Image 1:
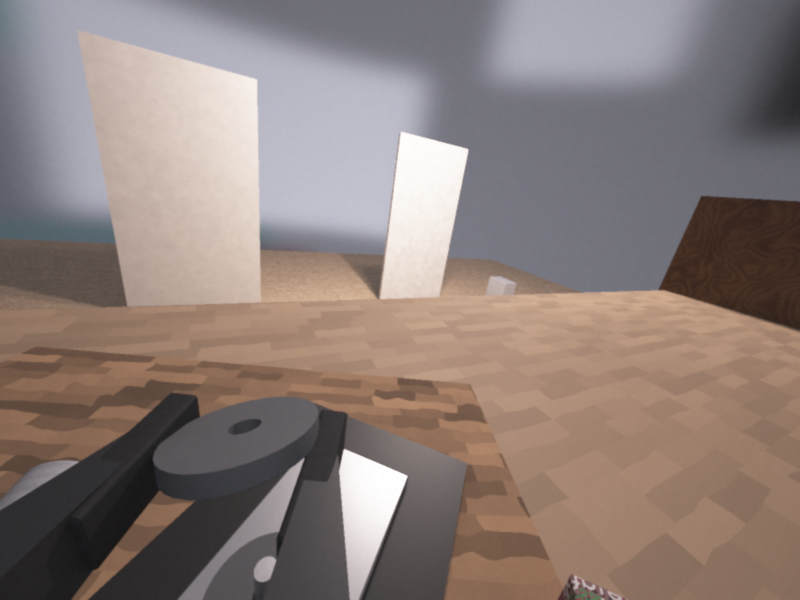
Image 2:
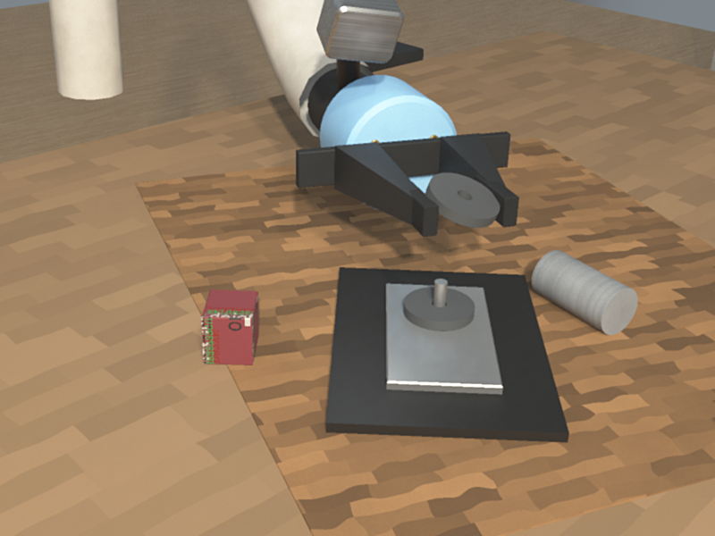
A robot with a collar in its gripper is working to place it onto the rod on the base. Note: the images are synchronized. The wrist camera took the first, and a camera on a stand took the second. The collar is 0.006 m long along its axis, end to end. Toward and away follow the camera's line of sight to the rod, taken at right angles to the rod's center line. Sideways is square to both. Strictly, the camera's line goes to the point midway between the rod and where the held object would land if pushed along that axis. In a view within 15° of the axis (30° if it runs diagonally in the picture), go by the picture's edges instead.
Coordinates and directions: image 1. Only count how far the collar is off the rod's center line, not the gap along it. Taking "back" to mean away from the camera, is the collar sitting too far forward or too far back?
too far back

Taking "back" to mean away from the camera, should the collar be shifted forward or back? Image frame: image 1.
forward

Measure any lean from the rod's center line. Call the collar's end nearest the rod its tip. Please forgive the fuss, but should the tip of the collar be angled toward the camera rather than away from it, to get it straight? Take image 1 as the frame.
No

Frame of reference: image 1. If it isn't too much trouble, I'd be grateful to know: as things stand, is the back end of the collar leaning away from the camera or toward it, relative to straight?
Away

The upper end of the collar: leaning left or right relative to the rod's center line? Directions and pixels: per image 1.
Left

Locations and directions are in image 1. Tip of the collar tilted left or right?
Right
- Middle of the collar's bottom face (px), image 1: (247, 447)
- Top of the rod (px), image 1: (265, 568)
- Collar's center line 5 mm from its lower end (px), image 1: (245, 428)
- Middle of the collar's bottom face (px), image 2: (460, 204)
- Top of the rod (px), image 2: (441, 281)
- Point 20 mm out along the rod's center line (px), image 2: (444, 245)
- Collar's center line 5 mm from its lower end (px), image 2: (464, 196)
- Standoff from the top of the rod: 42.4 mm
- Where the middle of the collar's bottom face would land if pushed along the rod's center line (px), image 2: (453, 283)
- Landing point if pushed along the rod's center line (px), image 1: (252, 555)
